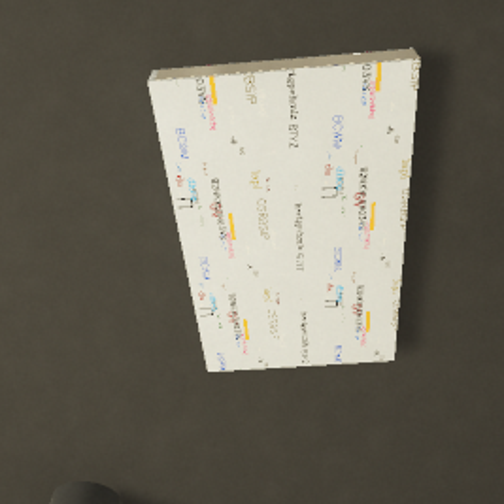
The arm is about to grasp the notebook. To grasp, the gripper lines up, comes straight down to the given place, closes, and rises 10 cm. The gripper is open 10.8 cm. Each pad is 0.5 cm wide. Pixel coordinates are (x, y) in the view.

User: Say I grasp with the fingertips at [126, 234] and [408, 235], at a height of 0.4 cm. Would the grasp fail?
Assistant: No.
